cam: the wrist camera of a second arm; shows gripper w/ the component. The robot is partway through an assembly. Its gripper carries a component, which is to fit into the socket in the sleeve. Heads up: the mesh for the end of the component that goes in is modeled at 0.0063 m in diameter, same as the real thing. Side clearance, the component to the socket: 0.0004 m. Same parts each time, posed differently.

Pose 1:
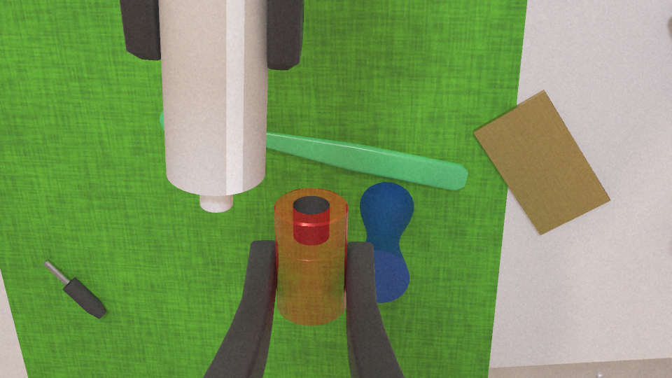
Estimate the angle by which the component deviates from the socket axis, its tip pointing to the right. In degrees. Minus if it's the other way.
-3.2
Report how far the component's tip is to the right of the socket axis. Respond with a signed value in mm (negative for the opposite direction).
-18
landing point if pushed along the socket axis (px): (216, 210)
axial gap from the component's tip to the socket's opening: 1 mm

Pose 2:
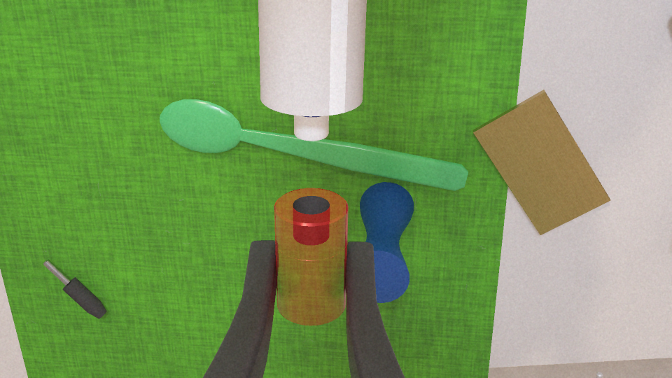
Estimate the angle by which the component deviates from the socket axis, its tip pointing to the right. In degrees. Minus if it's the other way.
-0.5
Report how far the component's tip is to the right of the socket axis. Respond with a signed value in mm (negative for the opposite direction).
0
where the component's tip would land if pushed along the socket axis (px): (311, 208)
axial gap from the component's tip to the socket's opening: 16 mm

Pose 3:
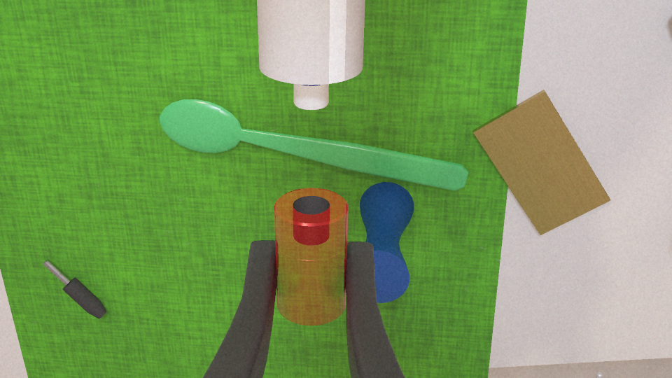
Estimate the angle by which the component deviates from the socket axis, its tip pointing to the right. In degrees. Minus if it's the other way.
0.0
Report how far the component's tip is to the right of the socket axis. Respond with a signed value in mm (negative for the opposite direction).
0
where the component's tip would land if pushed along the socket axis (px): (311, 204)
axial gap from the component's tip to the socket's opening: 21 mm

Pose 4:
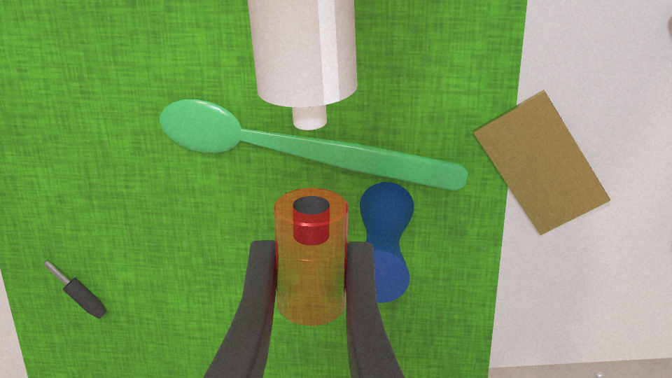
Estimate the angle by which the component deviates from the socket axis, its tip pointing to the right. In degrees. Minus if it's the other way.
3.8
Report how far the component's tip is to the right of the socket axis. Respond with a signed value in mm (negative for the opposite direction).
0
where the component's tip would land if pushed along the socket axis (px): (310, 198)
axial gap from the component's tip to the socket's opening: 16 mm

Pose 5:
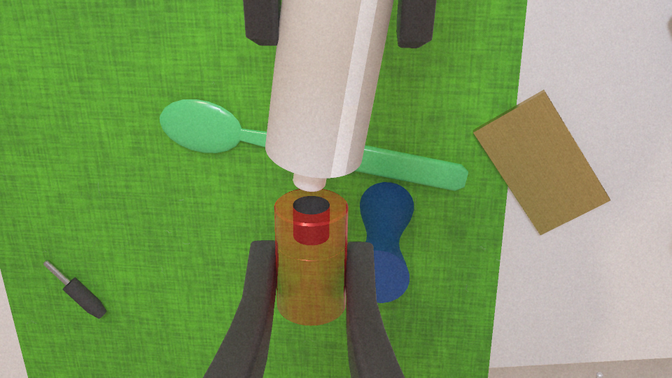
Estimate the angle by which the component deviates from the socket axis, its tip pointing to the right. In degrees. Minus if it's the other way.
-7.6
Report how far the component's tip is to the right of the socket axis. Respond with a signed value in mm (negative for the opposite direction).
0
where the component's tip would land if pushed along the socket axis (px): (309, 204)
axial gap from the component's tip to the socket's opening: 5 mm

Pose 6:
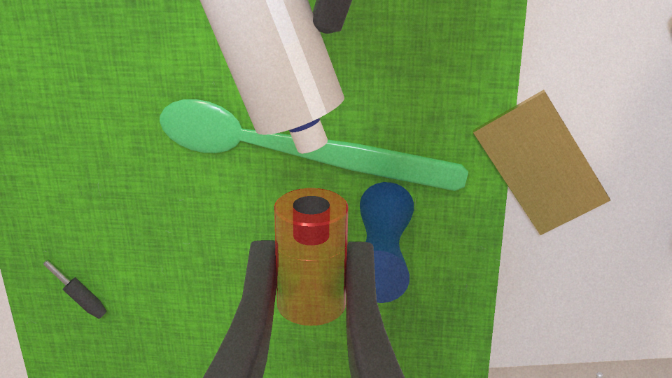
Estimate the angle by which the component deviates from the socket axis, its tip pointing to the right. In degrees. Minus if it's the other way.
21.0
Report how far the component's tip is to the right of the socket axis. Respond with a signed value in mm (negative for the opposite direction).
0
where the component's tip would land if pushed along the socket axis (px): (313, 190)
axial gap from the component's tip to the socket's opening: 10 mm

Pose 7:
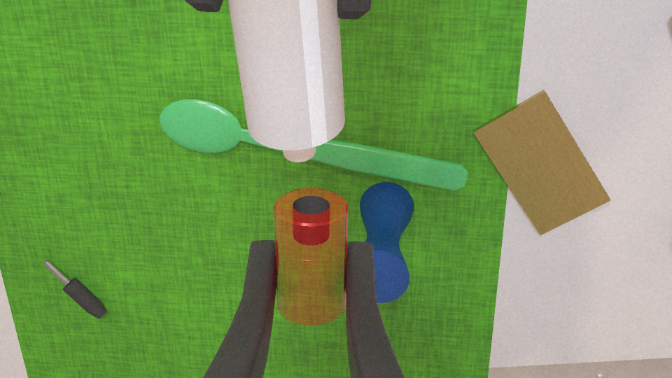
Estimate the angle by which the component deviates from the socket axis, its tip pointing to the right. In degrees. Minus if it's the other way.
4.4
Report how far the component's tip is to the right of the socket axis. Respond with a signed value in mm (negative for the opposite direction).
-2
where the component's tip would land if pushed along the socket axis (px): (300, 195)
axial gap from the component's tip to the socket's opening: 10 mm

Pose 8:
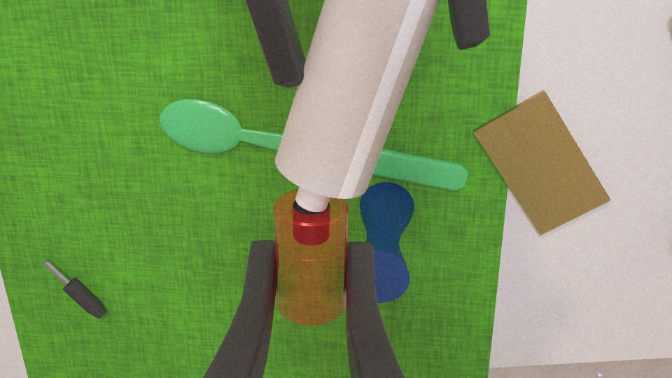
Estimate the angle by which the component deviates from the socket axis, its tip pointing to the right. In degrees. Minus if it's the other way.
-16.9
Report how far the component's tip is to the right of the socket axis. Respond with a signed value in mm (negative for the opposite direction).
0
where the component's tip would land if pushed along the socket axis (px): (310, 208)
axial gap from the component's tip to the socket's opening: 1 mm
